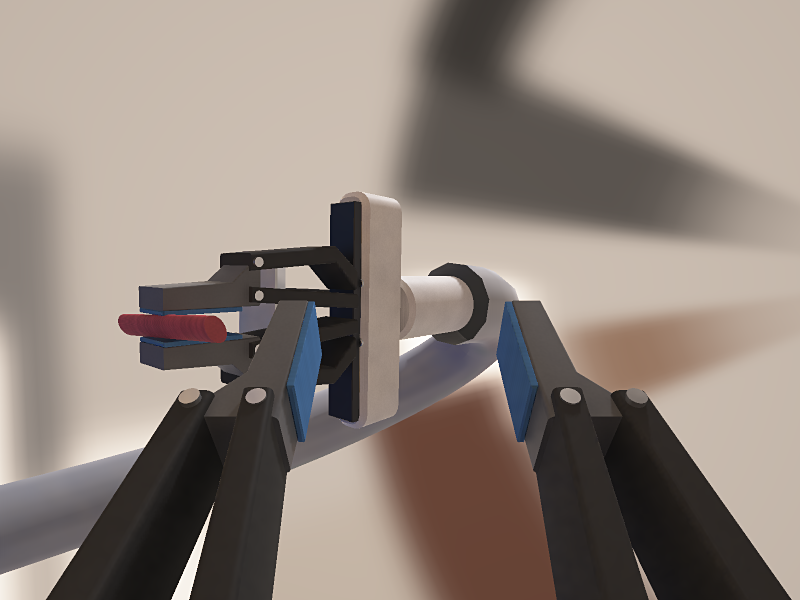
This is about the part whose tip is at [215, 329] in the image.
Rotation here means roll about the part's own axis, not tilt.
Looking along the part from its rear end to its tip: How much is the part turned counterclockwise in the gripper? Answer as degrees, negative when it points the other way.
-31.8
